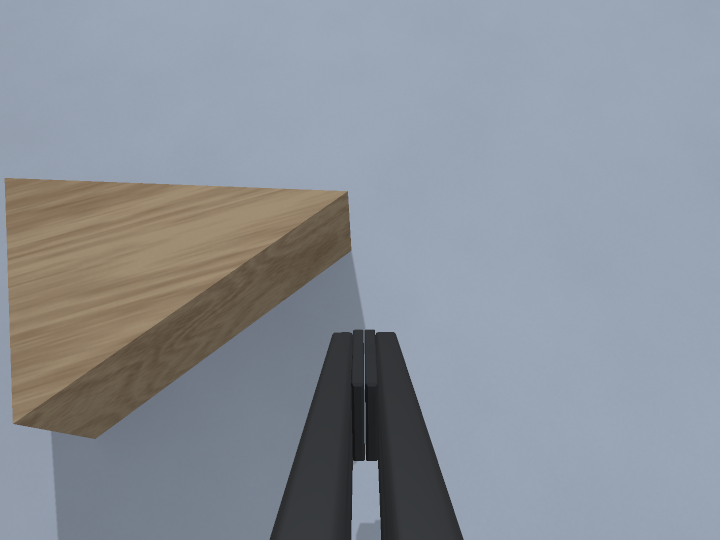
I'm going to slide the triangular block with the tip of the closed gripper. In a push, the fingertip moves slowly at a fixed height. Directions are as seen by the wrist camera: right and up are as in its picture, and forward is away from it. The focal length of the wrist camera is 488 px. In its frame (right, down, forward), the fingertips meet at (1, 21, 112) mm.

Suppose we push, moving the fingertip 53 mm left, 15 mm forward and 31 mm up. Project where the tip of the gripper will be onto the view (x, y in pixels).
(161, 231)

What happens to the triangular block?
It slides, and turns counterclockwise by about 35° (seen from above).
